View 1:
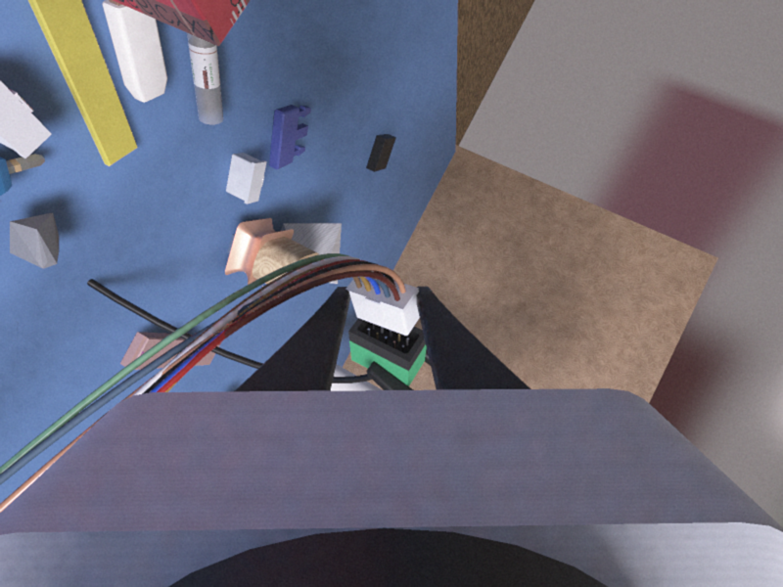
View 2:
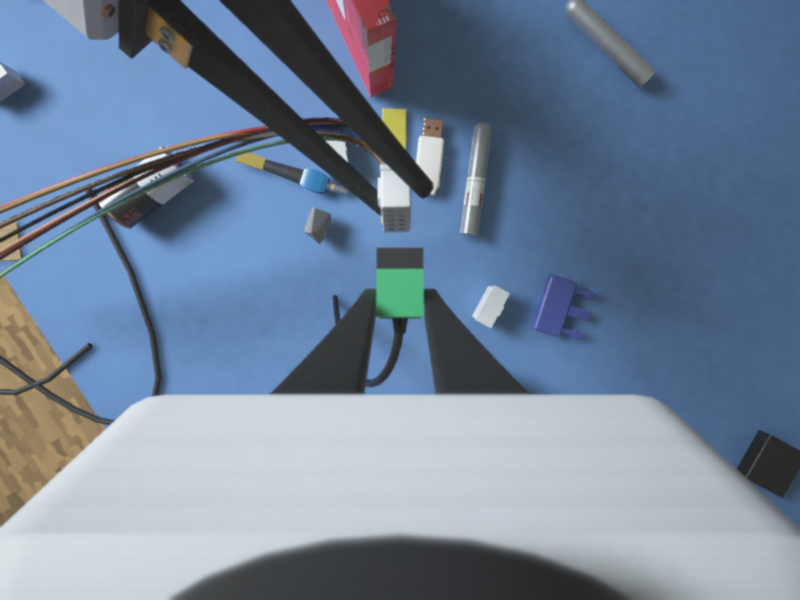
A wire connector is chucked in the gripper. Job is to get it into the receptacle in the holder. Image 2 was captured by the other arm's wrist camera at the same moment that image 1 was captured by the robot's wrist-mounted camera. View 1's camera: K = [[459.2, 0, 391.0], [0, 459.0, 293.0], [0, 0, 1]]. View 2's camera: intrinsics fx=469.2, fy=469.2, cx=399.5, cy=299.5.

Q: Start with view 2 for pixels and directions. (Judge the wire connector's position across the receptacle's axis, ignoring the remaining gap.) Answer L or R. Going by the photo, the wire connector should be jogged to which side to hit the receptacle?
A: R

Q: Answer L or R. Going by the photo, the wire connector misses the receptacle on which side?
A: L

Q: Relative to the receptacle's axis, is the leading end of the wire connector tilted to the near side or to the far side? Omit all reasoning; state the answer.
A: Near side

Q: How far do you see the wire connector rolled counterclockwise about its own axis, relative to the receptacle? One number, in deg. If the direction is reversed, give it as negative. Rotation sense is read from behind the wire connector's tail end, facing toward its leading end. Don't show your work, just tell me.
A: 0

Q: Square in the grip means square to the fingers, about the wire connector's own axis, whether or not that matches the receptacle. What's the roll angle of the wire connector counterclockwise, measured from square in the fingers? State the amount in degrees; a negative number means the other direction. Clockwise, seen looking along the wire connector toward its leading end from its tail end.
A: -31
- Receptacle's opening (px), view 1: [388, 331]
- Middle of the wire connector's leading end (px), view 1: [387, 316]
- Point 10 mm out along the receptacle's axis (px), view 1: [388, 318]
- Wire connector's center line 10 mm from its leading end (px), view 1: [383, 300]
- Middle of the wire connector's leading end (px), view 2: [396, 220]
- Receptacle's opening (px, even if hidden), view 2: [399, 254]
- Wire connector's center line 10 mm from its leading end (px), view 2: [396, 196]
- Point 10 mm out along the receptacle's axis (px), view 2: [399, 228]
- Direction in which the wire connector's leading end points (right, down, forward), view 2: [0.01, 0.97, -0.25]
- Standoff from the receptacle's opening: 13.0 mm
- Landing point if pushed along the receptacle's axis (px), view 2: [396, 254]
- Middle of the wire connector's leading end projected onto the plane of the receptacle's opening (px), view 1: [387, 334]

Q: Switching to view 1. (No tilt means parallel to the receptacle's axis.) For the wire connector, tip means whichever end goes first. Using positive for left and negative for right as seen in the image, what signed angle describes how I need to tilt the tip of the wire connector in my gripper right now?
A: 10°

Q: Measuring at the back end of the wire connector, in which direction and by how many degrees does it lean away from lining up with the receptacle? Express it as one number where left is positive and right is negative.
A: +10°
